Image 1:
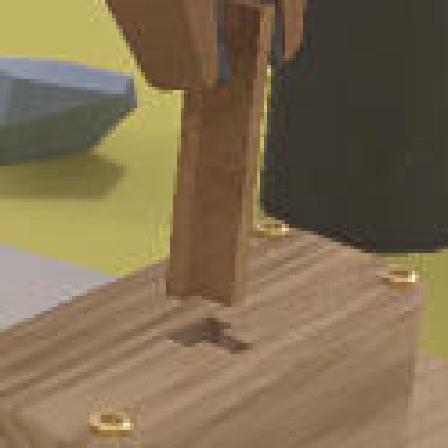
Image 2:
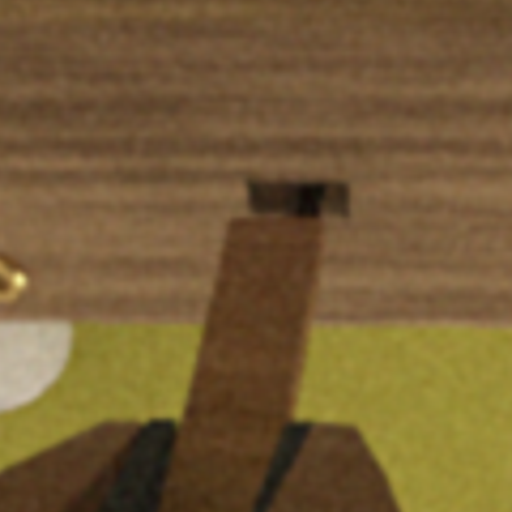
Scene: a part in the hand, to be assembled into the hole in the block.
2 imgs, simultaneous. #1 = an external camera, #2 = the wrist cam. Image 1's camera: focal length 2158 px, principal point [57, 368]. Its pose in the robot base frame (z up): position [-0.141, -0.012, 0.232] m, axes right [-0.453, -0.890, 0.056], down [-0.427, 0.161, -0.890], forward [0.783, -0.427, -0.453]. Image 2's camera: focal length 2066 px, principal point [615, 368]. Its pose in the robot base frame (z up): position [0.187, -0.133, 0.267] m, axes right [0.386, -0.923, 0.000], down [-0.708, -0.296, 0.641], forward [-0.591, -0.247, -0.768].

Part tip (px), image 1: [211, 295]
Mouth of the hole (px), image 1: [216, 338]
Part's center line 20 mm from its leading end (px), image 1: [225, 149]
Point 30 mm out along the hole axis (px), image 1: [238, 120]
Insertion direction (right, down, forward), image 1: [-0.06, 0.89, 0.45]
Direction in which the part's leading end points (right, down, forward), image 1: [-0.06, 0.89, 0.45]
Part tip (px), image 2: [281, 255]
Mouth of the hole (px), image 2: [301, 222]
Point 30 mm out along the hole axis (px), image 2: [258, 436]
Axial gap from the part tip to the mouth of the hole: 6.2 mm
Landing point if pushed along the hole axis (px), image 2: [289, 215]
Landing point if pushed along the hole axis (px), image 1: [207, 338]
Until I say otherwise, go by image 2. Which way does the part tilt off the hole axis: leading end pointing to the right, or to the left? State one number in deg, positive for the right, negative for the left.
0
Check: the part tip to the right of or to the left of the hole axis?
Left
